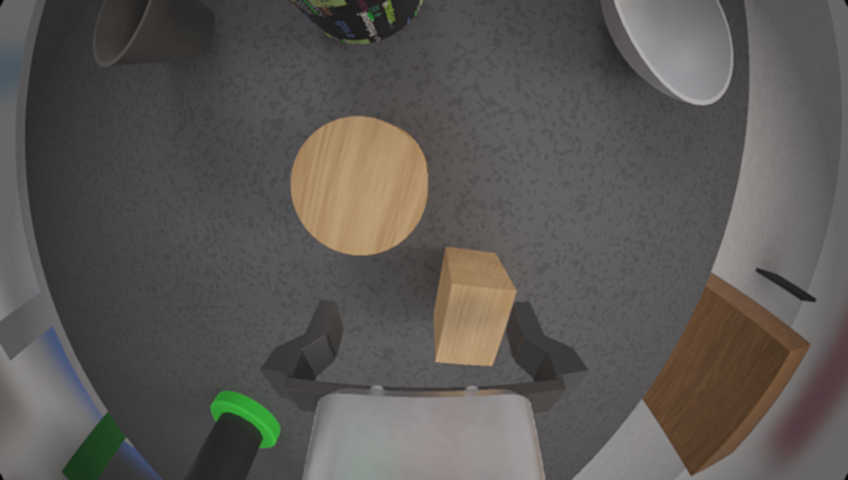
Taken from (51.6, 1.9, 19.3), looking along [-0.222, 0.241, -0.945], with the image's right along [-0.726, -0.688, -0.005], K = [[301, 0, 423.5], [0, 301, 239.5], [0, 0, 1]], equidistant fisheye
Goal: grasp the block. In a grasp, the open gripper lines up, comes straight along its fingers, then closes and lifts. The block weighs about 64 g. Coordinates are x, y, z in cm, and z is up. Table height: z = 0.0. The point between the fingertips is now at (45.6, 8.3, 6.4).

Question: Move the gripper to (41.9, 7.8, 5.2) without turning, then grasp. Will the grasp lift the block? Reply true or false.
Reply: true

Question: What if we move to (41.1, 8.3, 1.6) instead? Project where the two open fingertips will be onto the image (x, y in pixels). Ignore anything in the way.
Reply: (408, 315) and (530, 313)

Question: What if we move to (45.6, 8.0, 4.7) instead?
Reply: (350, 296) and (505, 297)

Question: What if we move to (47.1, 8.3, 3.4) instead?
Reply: (333, 273) and (481, 274)

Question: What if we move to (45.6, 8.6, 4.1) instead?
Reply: (347, 297) and (496, 298)
